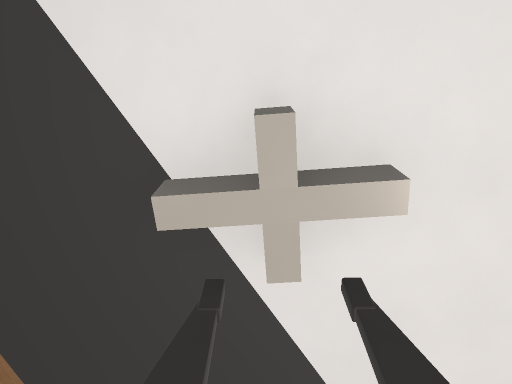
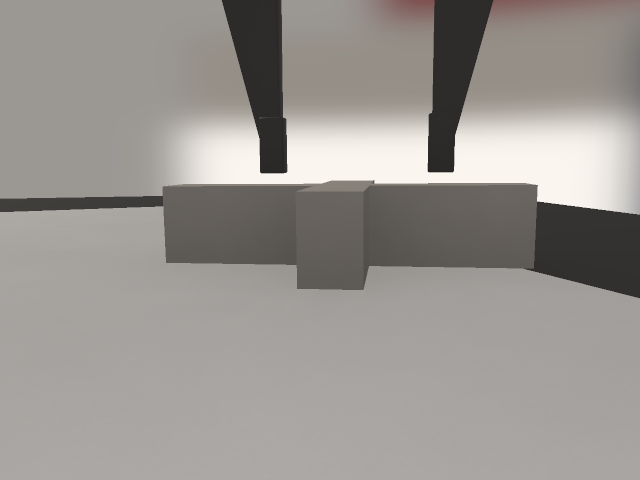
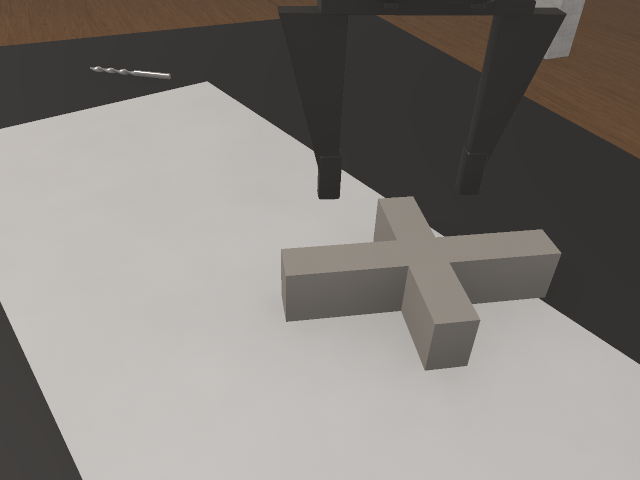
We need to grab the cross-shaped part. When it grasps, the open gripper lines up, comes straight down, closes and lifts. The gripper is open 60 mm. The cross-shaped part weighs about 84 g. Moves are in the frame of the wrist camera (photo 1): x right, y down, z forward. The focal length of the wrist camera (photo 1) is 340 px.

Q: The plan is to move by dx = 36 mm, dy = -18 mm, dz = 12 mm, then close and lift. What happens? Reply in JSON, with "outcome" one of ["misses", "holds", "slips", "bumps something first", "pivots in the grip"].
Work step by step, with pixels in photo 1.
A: Open fingertips: (292, 246) and (401, 245)
Their height above the table: 12 mm
Way in: a finger hits the cross-shaped part at (293, 254).
Answer: {"outcome": "bumps something first"}

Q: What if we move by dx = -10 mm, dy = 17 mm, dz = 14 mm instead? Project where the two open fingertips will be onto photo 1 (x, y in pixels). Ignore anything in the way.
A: (208, 308) and (316, 307)

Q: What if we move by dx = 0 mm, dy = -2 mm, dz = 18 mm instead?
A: (227, 273) and (333, 272)

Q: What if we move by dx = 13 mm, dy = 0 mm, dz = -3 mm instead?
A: (250, 287) and (369, 286)
